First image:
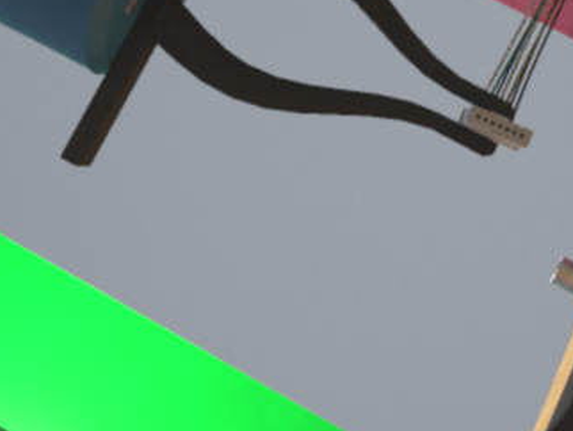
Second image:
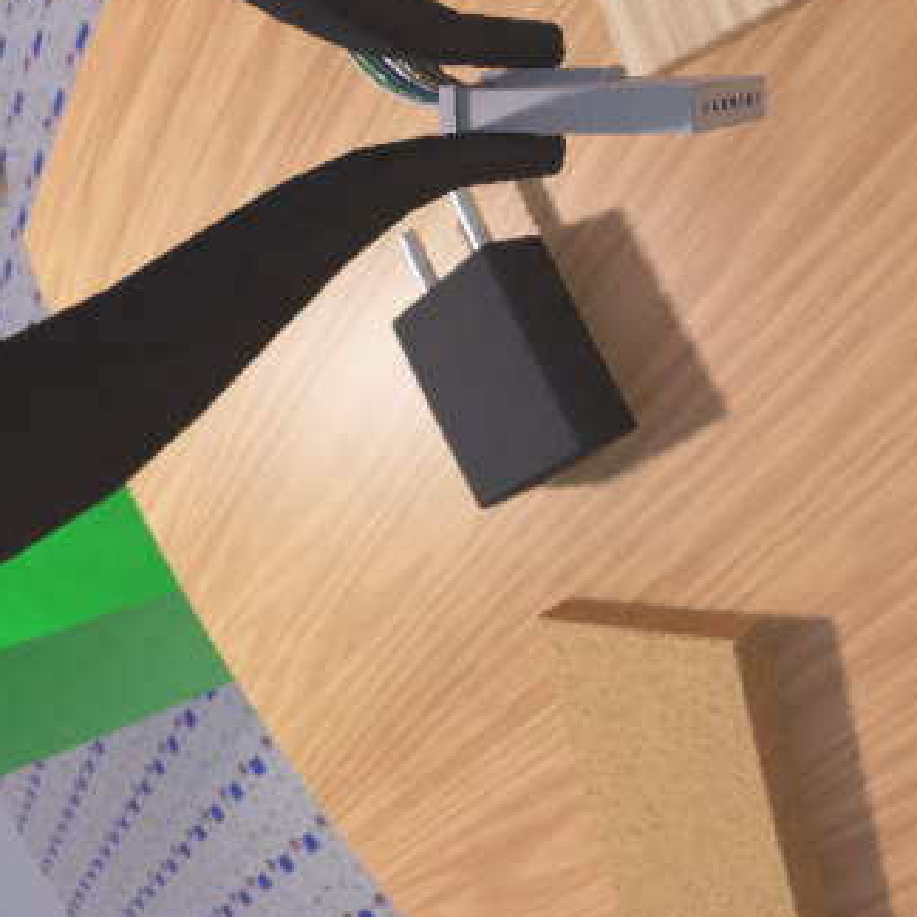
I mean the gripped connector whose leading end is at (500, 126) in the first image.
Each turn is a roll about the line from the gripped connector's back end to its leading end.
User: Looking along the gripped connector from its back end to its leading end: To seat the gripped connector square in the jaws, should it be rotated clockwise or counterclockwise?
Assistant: Counterclockwise

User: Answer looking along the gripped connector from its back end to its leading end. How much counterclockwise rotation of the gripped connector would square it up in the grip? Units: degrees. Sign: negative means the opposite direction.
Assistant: 4

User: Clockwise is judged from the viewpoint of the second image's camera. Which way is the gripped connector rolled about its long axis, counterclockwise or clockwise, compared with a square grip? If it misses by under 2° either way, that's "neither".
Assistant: Counterclockwise
